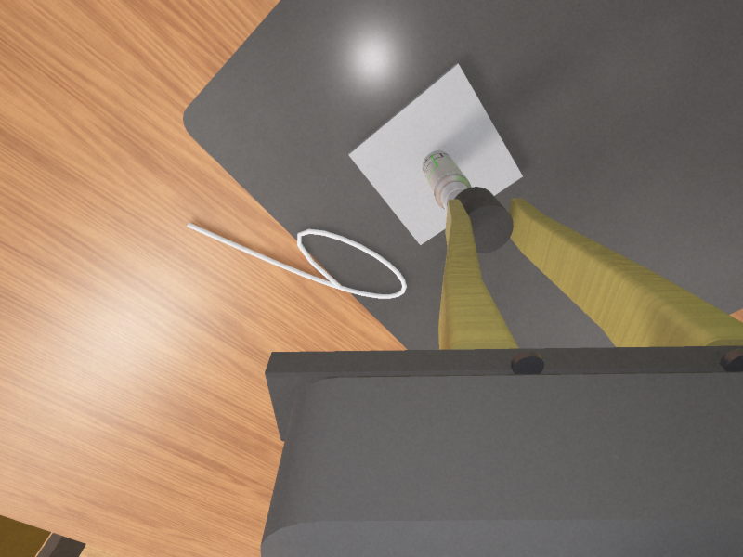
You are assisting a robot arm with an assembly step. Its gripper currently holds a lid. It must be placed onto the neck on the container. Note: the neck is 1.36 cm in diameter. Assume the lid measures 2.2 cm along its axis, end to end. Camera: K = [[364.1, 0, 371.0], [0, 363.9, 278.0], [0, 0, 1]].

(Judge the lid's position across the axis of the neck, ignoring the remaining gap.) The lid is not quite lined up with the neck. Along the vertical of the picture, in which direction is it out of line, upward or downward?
Upward
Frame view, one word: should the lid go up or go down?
down
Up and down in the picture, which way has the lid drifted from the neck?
Up
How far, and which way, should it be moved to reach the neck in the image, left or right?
2.5 mm left
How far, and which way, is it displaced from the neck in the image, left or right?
2.5 mm right
